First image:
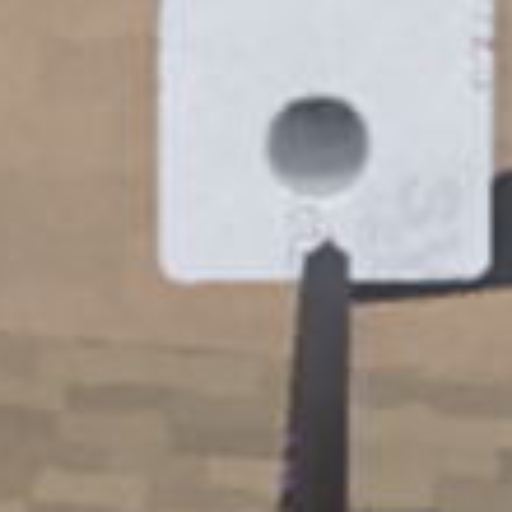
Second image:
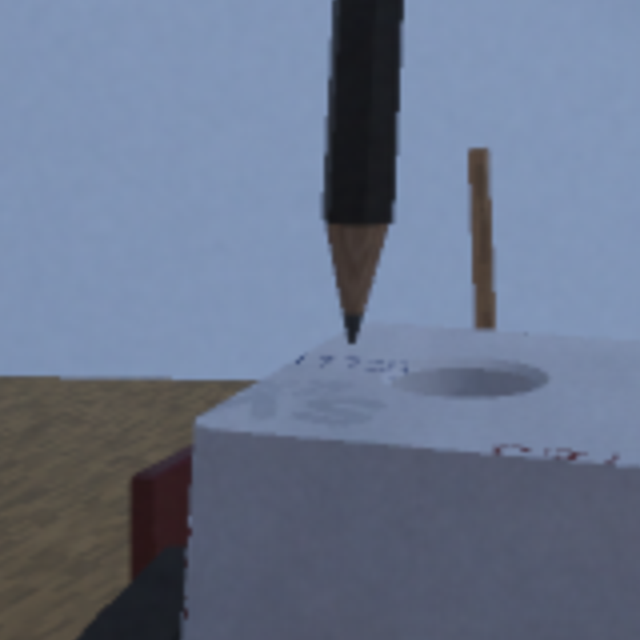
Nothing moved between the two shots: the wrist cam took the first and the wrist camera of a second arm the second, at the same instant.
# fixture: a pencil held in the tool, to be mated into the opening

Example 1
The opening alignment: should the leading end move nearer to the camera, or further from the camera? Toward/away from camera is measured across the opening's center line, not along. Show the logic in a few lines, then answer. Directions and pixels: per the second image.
The second image: leading end at [351, 342], opening at [465, 376]
The first image: leading end at [328, 236], opening at [317, 149]
Let g be the gap along the axis, d the offset away from the second image's camera, and s the offset to the right in the second image
s ≈ -11.8 mm
In the second image it looks 3.0 mm out along the axis: 0.97 g + 0.22 d + 0.01 s = 3.0
In the first image it looks 2.7 mm across the axis (right is positive): -0.93 d - 0.36 s = 2.7
Solving: g = 2.8 mm, d = 1.7 mm
Answer: Nearer
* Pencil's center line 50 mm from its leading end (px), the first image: [319, 394]
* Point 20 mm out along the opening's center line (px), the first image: [313, 195]
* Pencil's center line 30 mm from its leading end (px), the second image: [366, 47]
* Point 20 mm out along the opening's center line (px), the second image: [472, 175]
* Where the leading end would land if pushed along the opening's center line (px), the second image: [350, 371]
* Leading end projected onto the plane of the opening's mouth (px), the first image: [329, 229]
